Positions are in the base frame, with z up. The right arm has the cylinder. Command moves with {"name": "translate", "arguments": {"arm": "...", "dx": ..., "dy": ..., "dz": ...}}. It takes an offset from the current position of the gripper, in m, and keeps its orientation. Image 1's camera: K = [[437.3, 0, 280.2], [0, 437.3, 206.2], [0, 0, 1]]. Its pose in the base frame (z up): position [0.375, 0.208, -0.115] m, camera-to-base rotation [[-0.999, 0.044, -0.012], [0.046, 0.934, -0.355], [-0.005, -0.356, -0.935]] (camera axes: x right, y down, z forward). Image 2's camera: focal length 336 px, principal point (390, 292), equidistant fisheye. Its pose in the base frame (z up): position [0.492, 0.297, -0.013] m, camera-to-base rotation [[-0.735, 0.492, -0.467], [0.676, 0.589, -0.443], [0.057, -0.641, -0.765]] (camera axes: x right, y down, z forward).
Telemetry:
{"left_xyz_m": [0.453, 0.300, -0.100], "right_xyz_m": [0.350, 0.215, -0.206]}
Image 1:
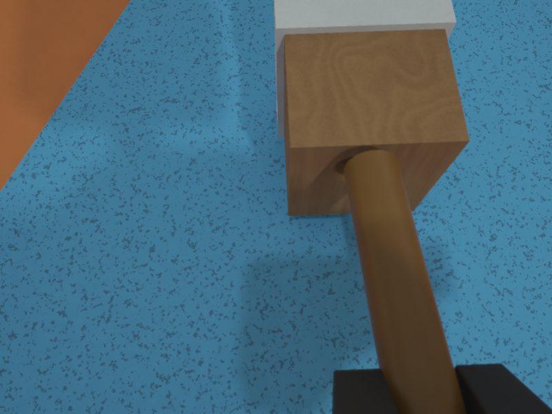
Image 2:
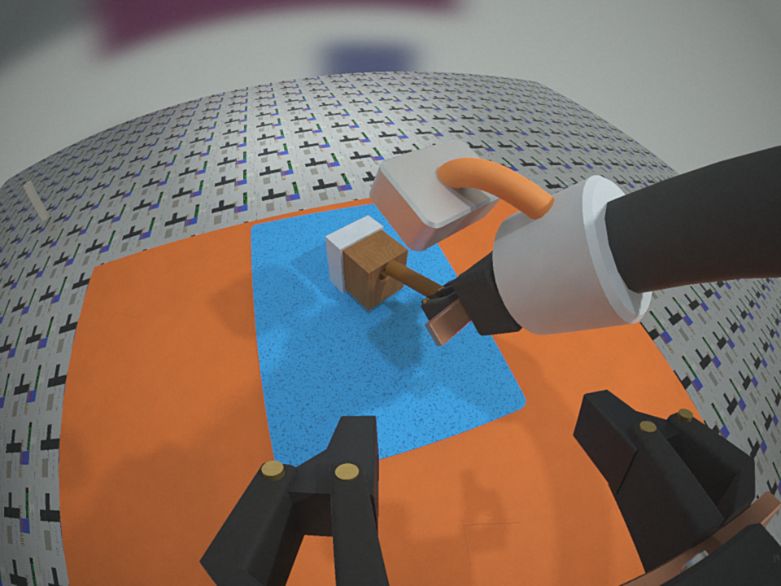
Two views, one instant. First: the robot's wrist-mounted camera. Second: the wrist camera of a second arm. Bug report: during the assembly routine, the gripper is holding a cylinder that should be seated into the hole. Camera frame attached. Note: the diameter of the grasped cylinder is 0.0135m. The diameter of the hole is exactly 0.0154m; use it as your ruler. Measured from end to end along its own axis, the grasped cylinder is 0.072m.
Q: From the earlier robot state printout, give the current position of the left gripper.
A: [0.453, 0.300, -0.100]
